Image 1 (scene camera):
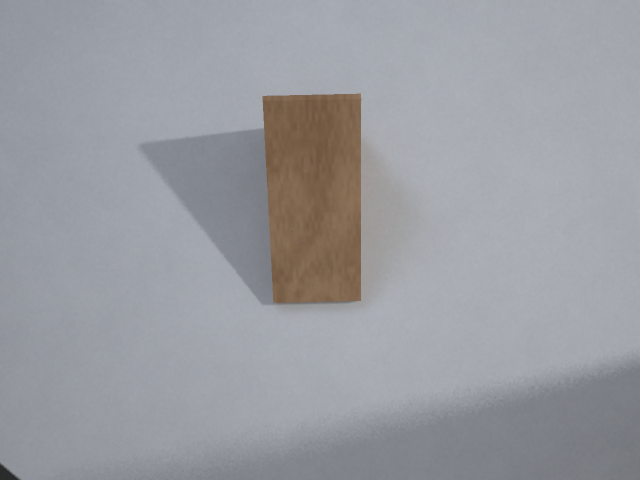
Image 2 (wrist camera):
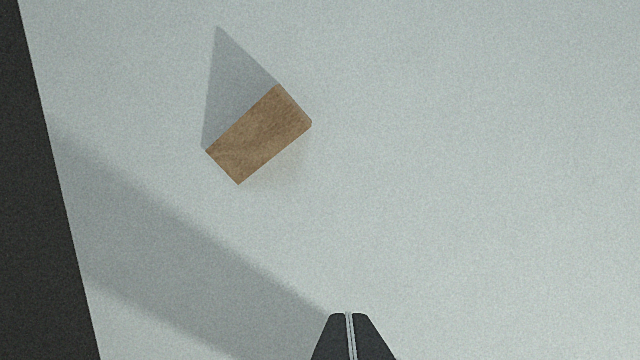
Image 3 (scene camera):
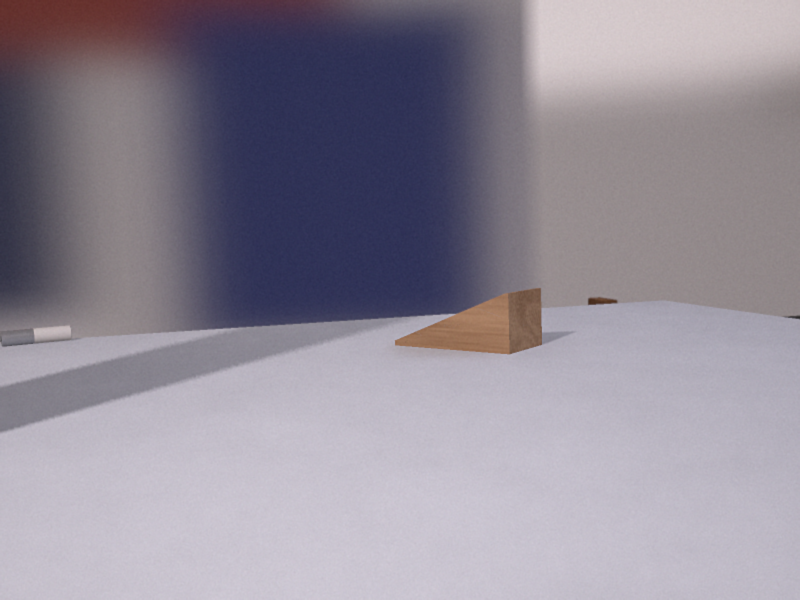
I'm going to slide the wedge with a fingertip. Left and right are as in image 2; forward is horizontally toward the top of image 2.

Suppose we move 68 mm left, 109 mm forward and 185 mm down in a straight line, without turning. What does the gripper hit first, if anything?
Nothing
